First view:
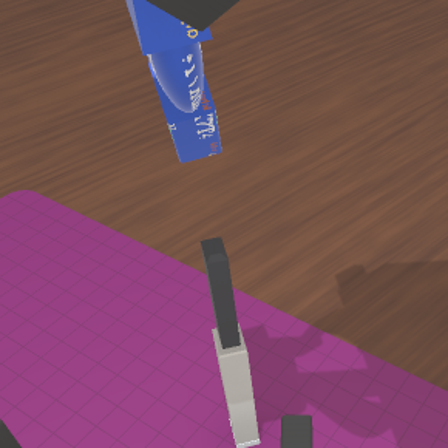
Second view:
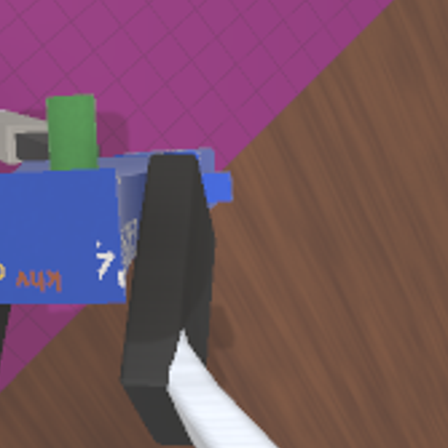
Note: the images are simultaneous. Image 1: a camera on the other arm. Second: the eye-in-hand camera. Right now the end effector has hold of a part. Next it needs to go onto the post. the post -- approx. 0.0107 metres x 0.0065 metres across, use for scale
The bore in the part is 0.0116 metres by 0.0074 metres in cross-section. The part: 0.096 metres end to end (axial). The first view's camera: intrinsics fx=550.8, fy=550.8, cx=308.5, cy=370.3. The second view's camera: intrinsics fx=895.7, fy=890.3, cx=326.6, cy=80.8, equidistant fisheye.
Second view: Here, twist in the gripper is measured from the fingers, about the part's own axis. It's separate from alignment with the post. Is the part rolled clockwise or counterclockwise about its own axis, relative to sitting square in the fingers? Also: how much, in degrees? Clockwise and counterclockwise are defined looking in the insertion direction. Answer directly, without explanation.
counterclockwise, 3°

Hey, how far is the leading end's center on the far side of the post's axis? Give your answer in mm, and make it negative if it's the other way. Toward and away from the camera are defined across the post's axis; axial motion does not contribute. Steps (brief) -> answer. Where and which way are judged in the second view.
The second view: leading end at (176, 178), post at (80, 161)
The first view: leading end at (192, 130), post at (213, 246)
Let g be the gap along the axis, d the offset away from the second view's camera, and s the offset downward in the second view
s ≈ -3.0 mm
In the second view it looks 18.8 mm out along the axis: 0.32 g + 0.95 d + 0.02 s = 18.8
In the first view it looks 29.9 mm out along the axis: 0.78 g + 0.6 d - 0.17 s = 29.9
Solving: g = 30.2 mm, d = 9.7 mm
So: 9.7

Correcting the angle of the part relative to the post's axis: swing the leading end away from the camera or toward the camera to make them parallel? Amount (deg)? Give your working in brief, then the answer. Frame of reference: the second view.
Leading end at (176, 178)
50 mm back along its center line: (112, 199)
If it were straight, that would be at (313, 220)
The difference has a component of 170.0 px toward the camera
At about 6.19 px/mm, that's 170.0 / 6.19 = 27.5 mm
Its back end leans asin(27.5 / 50) = 33° that way, so its leading end points away from the camera
So: toward, 33°

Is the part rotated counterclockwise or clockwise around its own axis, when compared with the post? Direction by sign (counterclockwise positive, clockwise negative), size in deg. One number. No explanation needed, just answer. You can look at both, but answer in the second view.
3
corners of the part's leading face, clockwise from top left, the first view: (163, 108), (204, 97), (222, 152), (180, 164)
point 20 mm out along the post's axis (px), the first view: (203, 186)
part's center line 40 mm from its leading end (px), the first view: (167, 26)
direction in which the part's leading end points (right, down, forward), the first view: [-0.09, 0.07, 0.99]
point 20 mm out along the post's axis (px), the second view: (110, 172)
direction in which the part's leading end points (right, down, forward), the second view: [0.01, 0.05, 1.00]
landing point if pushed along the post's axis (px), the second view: (123, 162)
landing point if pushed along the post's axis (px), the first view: (209, 225)

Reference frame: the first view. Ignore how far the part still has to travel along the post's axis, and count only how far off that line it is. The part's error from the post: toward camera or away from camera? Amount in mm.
Away from camera, 10.1 mm.

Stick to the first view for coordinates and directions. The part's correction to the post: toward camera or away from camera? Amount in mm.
Toward camera, 10.1 mm.
